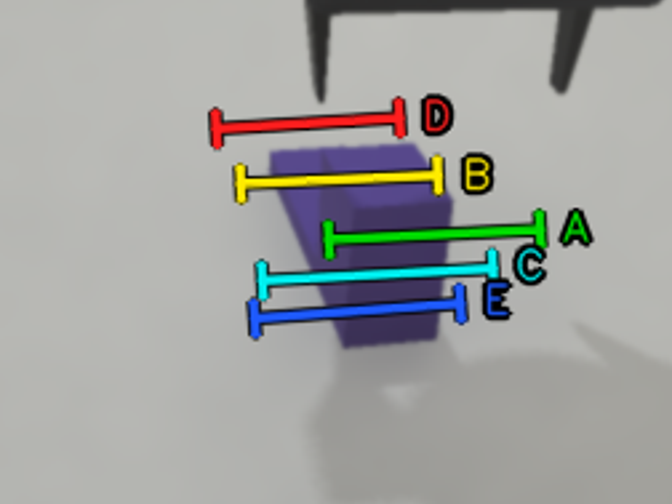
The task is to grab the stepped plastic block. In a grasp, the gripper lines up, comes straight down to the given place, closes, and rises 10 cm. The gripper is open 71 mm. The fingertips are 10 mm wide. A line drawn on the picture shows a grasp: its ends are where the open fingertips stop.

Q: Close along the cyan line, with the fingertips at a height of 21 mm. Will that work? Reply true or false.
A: true
